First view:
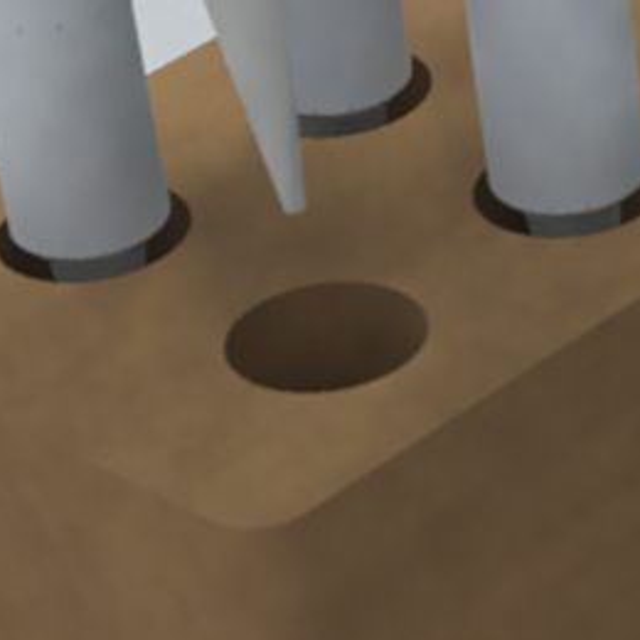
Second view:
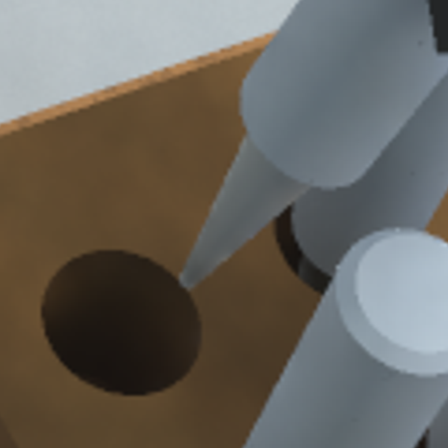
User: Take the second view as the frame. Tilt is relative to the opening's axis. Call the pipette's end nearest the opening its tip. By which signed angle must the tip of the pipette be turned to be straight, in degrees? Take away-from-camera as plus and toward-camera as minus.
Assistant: +5.6°
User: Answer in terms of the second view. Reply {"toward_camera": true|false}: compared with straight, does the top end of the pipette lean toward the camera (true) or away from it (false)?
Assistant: {"toward_camera": false}
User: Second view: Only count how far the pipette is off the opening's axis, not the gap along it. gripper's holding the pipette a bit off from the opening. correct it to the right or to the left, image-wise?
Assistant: to the left
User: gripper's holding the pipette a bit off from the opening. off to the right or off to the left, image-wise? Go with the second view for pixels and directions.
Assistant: to the right
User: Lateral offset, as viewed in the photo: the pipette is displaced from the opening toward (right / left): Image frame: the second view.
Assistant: Right
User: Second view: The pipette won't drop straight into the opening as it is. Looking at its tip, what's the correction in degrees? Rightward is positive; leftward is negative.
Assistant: +9.0°
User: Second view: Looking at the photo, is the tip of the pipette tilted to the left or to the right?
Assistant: To the left.
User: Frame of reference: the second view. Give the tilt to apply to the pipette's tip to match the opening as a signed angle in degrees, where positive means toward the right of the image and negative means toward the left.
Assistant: +9.0°
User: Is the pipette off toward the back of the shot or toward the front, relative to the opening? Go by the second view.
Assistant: Toward the back
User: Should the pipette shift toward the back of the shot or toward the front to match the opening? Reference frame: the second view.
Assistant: Toward the front
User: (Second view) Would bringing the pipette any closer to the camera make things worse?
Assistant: No
